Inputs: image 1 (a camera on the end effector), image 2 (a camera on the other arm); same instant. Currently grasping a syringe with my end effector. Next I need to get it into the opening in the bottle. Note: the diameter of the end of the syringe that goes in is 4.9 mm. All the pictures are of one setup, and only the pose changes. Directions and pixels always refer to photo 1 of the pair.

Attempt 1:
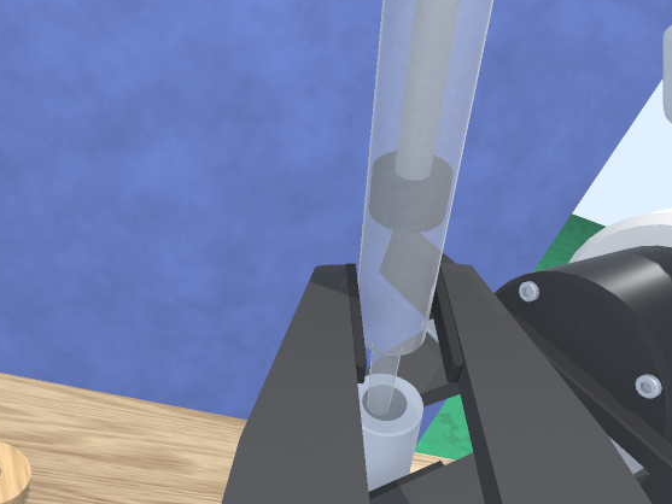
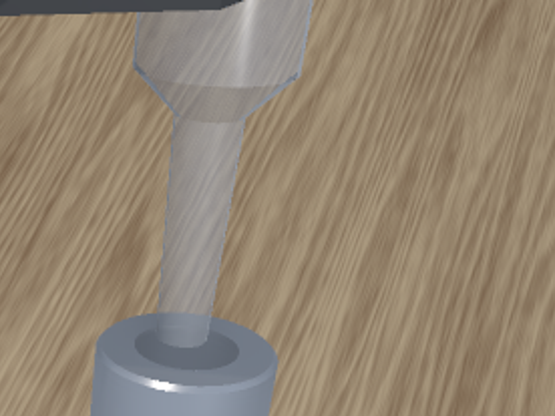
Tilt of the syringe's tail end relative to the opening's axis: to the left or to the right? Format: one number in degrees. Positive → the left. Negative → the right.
0
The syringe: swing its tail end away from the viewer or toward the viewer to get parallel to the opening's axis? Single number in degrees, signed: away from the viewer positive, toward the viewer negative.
0

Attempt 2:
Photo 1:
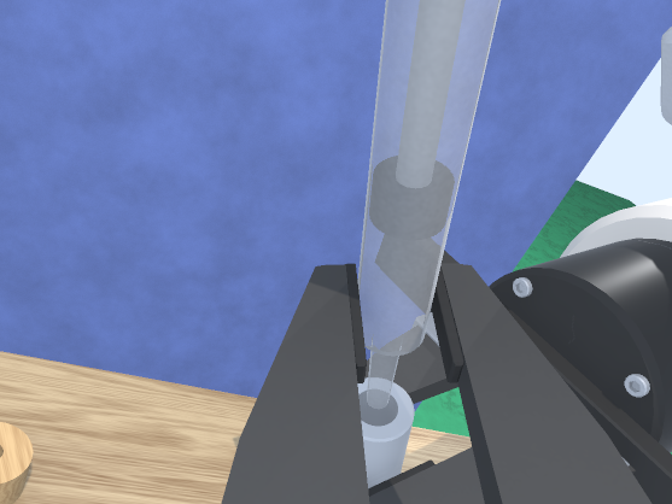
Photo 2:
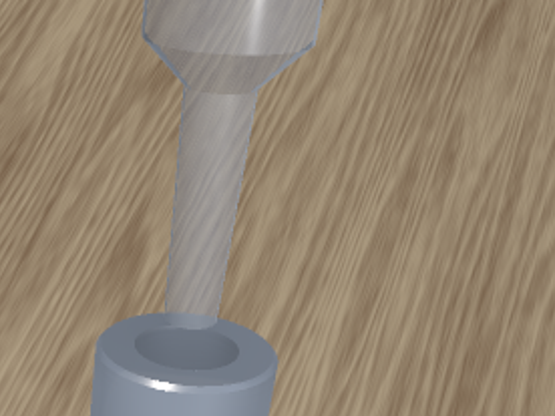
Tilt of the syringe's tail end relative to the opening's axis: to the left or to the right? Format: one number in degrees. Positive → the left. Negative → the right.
0
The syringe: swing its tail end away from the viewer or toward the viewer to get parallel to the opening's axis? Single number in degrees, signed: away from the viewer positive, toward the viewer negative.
0

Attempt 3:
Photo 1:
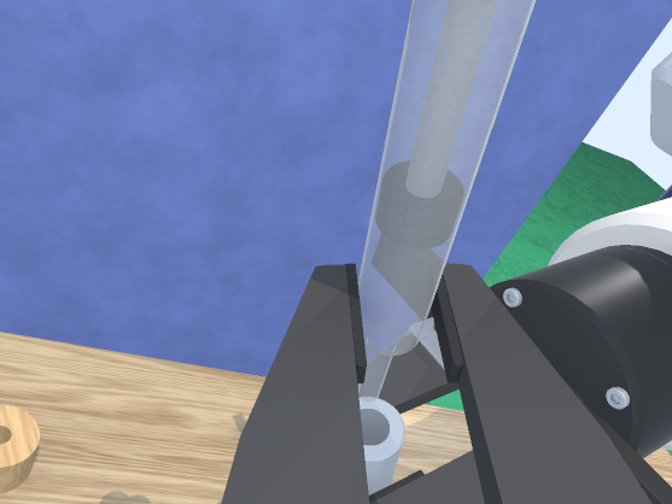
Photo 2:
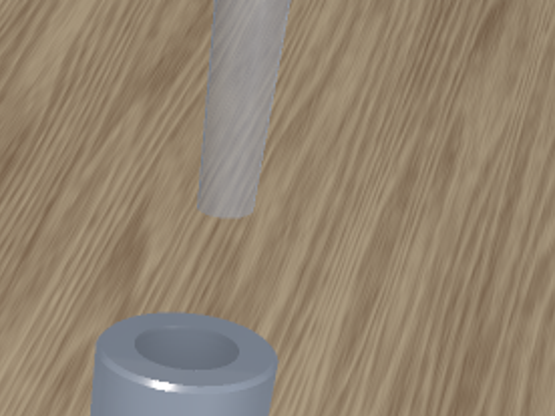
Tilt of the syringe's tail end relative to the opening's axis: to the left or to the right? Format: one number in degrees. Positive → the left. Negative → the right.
-3
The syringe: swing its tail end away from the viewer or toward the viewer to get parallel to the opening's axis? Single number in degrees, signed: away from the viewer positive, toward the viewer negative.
-1

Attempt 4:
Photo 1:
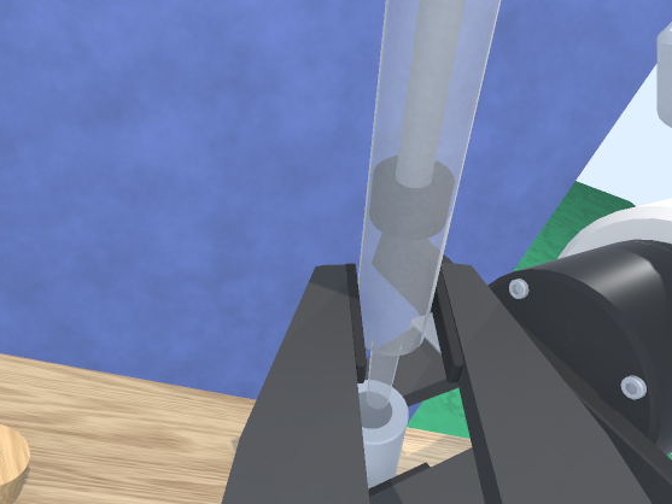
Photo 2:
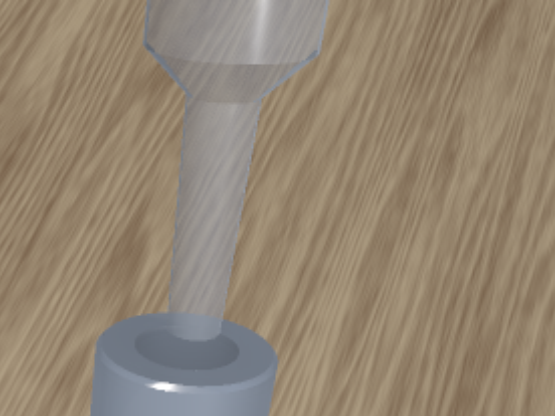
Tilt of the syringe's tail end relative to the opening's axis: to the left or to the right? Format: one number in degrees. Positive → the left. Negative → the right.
0
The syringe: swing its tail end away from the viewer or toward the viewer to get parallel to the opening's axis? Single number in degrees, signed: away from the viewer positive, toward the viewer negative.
0
